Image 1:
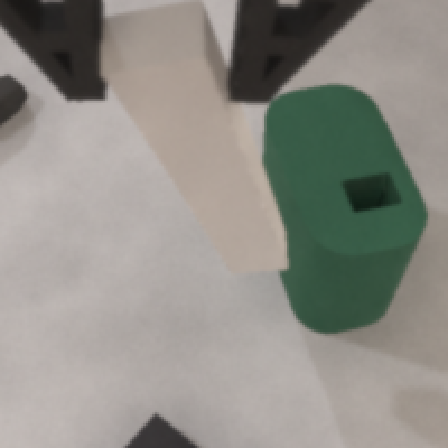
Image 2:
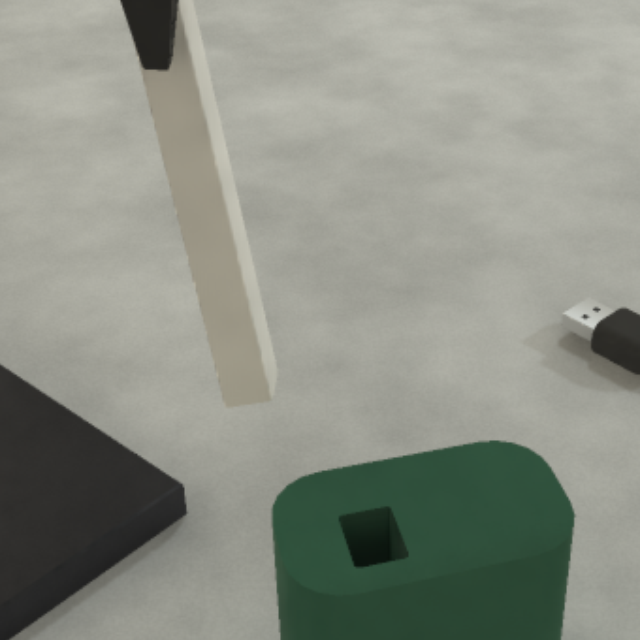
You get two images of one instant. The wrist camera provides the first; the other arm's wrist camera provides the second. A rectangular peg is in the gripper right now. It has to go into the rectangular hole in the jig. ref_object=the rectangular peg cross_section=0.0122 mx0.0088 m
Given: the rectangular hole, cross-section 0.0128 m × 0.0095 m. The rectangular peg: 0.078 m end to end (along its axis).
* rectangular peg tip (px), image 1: (258, 252)
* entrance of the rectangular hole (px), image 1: (371, 192)
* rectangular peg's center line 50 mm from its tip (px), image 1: (206, 143)
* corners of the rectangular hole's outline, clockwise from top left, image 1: (340, 181), (389, 172), (403, 203), (353, 213)
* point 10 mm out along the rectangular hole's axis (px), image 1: (378, 168)
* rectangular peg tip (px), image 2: (252, 389)
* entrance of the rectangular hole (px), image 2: (373, 536)
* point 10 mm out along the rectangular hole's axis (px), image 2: (372, 492)
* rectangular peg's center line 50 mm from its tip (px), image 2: (190, 131)
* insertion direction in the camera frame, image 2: [-0.02, 0.85, 0.52]
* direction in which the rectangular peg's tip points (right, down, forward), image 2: [0.16, 0.92, 0.36]
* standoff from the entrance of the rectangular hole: 10 mm
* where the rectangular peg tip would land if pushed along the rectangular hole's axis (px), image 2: (255, 430)
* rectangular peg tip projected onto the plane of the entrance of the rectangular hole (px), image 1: (256, 273)
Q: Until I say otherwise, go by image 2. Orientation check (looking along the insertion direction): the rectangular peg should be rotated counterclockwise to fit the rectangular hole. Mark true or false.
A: True
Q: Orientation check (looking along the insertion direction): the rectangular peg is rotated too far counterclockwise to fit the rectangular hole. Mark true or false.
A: False
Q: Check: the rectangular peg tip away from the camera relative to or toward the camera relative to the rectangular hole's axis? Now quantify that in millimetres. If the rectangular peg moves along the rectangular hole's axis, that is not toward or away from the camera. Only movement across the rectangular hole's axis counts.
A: away, 30 mm
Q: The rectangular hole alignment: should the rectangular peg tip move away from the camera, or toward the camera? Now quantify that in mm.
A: toward, 30 mm
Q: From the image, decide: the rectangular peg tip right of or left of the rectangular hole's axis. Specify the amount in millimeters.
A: left, 20 mm
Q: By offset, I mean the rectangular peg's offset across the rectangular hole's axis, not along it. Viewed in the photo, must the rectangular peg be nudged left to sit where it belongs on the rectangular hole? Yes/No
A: No
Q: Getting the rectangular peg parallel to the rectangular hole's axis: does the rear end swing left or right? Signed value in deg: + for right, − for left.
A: +9
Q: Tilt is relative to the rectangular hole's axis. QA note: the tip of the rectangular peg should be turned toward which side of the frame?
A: Left
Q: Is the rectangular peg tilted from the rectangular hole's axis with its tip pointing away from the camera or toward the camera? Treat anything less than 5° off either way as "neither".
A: toward
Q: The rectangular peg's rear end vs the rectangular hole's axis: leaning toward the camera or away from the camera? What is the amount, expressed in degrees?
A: away, 12°
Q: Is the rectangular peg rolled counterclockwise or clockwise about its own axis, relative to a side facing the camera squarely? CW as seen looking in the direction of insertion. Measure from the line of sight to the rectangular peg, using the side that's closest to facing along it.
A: clockwise
